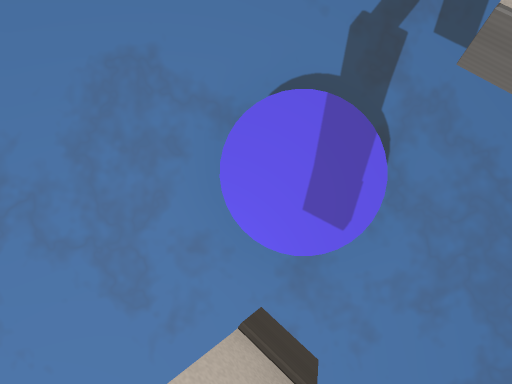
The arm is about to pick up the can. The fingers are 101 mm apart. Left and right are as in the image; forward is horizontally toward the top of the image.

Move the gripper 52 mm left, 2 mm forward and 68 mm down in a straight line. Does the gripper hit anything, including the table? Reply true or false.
true
